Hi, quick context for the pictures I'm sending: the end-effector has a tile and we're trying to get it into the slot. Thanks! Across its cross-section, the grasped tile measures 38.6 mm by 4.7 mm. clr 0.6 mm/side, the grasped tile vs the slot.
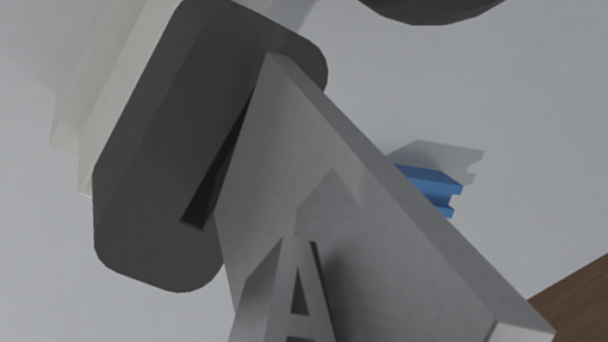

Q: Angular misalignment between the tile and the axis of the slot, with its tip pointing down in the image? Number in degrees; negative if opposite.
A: -1
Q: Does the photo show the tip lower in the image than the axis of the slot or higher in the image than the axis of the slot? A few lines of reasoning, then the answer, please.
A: Tip at (249, 138), slot at (233, 152)
Gap along the axis ≈ 3.9 mm
Pushed straight in, it lands at (244, 131)
Its miss has a component of 20.0 px up in the image
Scale that way ≈ 4.19 px/mm
Offset = 20.0 / 4.19 = 4.8 mm
Final answer: higher
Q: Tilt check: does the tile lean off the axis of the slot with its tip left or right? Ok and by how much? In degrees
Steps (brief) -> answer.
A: Tip at (249, 138)
50 mm back along its center line: (313, 283)
If it were straight, that would be at (358, 273)
The difference has a component of 42.4 px left
At about 7.29 px/mm, that's 42.4 / 7.29 = 5.8 mm
Its back end leans asin(5.8 / 50) = 7° that way, so its tip points right
Final answer: right, 7°
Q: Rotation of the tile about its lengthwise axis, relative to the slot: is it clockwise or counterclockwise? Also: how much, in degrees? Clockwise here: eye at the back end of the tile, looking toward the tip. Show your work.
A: Across its tip, its midline runs from (239, 135) to (259, 140)
Matched to the slot, that would run from (239, 133) to (258, 142)
So it's rolled about 13° counterclockwise
Final answer: counterclockwise, 13°
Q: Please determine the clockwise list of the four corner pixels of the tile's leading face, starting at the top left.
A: (266, 51), (288, 56), (233, 217), (213, 212)
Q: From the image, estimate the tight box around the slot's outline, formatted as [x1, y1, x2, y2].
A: [181, 69, 288, 230]
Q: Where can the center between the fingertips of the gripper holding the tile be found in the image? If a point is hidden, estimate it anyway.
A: (317, 267)
